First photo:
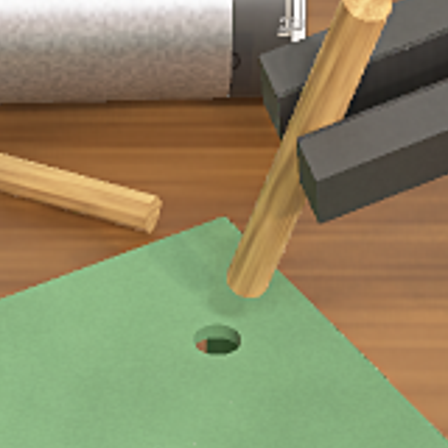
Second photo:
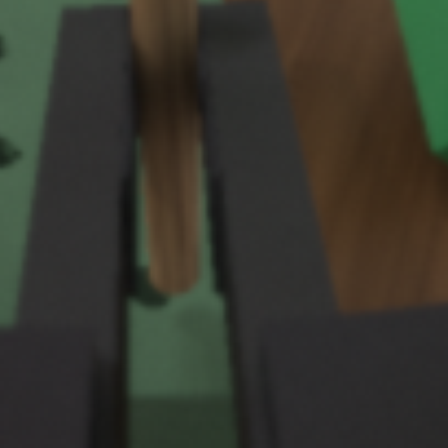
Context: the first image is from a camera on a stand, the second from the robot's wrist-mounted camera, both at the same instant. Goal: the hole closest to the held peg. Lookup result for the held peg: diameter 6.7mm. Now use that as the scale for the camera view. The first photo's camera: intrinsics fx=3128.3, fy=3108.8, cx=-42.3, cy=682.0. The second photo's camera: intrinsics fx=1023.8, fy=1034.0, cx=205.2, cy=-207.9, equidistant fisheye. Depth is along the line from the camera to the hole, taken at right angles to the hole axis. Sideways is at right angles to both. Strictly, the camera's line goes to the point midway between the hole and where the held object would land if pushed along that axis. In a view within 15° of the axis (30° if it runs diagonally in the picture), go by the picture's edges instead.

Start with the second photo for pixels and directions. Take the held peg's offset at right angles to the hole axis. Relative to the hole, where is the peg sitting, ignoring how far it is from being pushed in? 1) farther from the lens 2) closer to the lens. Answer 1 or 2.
2
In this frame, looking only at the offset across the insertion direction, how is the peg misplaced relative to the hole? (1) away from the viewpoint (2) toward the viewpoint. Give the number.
2
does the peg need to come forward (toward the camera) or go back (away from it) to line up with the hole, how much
back, 4 mm
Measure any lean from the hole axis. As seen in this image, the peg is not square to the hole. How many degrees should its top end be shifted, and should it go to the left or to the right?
18 degrees, to the right
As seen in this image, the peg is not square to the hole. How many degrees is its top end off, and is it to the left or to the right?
18 degrees, to the left
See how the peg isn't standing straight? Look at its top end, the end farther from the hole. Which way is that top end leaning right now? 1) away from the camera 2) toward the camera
2
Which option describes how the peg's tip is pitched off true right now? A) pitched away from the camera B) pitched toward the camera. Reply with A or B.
A
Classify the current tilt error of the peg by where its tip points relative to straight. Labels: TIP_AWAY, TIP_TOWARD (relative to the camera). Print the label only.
TIP_AWAY
